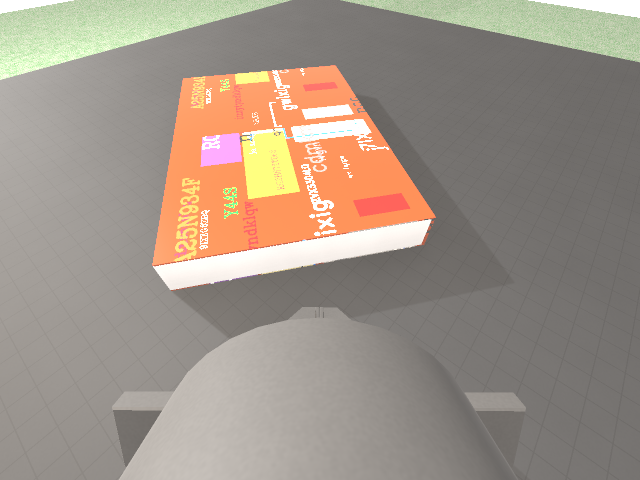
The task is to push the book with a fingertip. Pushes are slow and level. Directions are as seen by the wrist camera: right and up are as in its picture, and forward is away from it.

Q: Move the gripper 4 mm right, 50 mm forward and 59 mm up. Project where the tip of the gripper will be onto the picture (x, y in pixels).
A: (326, 198)

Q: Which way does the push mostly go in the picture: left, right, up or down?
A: up

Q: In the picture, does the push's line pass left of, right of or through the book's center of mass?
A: Right of it

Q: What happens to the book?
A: It slides, and turns counterclockwise by about 5° (seen from above).
